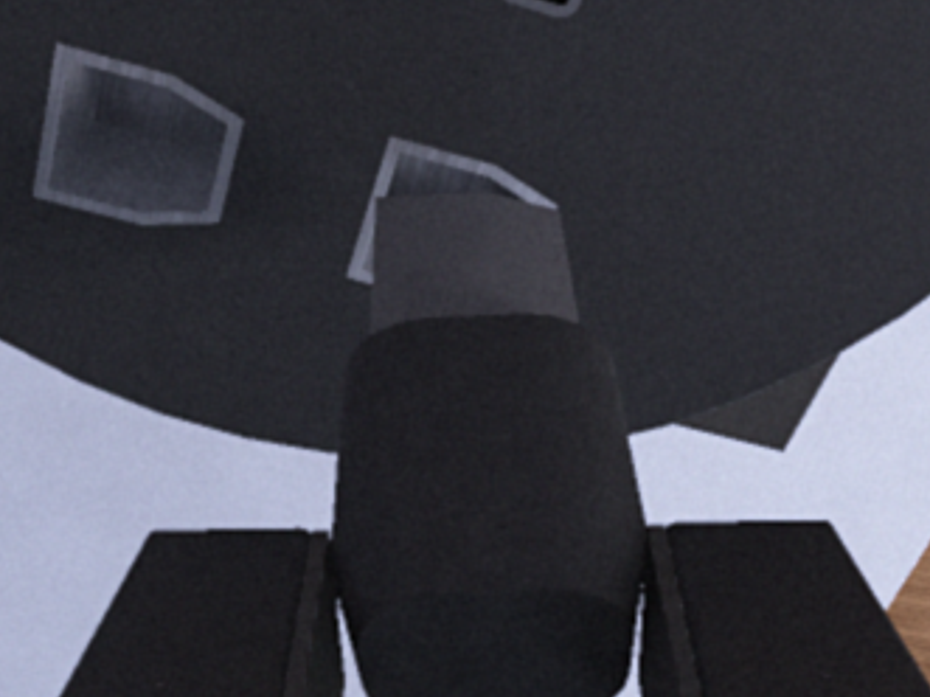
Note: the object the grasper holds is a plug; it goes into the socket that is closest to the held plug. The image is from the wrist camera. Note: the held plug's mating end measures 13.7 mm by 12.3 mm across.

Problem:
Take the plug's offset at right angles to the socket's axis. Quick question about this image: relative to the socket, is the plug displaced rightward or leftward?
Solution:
It's displaced rightward.
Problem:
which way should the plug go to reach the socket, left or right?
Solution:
left
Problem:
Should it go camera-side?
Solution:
No.
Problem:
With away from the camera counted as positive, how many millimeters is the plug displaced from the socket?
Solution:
-5.5 mm
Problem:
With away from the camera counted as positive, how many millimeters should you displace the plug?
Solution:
5.5 mm
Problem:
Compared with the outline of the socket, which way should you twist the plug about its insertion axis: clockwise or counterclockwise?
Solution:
Twist it clockwise.
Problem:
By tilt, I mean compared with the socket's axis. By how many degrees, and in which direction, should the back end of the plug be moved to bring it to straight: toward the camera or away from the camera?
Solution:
9°, toward the camera
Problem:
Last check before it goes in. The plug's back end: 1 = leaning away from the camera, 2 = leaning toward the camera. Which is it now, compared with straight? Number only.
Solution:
1
